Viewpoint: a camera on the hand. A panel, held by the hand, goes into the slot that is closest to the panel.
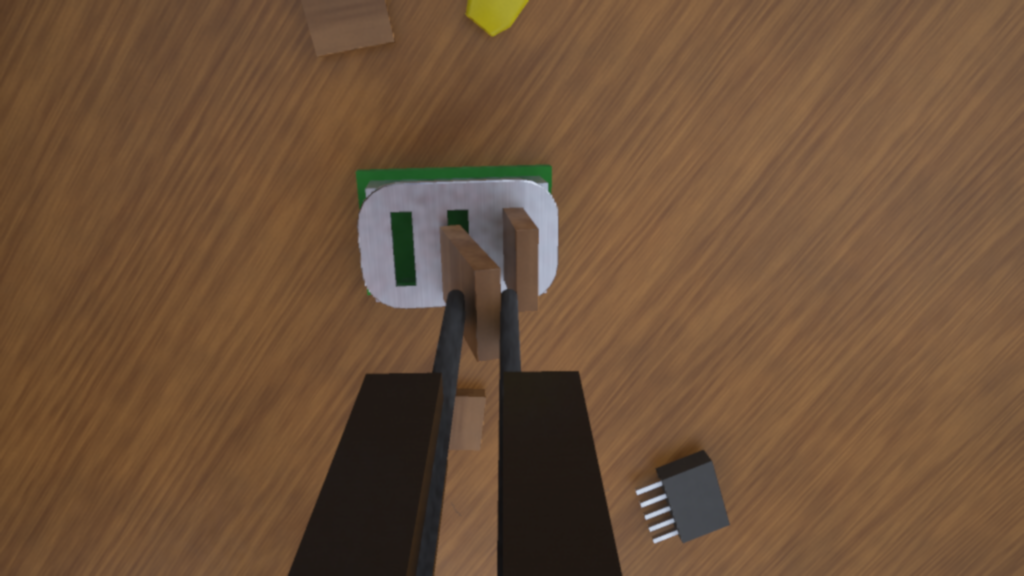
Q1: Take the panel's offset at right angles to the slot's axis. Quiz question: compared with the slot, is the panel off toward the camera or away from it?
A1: Away from it

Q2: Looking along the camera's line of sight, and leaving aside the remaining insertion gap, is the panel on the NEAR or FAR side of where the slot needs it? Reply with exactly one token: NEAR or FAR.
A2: FAR

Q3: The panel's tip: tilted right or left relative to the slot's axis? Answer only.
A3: Left

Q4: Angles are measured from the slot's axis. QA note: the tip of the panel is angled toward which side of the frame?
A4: Left

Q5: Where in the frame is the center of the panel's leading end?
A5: (451, 262)

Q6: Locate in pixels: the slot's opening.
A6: (459, 247)

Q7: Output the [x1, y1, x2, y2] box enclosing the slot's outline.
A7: [446, 209, 470, 283]

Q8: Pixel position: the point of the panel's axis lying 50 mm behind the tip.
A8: (487, 314)

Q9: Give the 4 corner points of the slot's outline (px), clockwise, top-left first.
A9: (446, 210), (468, 209), (470, 282), (450, 283)

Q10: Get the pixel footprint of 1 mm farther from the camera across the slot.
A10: 2.8

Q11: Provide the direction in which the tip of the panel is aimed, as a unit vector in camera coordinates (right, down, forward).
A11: [-0.29, -0.32, 0.90]

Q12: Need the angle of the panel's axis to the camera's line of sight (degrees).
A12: 19.8°

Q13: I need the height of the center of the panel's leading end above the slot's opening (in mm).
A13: 2.1 mm

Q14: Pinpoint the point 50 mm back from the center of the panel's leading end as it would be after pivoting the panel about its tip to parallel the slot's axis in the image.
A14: (457, 317)

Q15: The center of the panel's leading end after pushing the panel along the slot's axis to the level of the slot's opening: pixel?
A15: (450, 260)
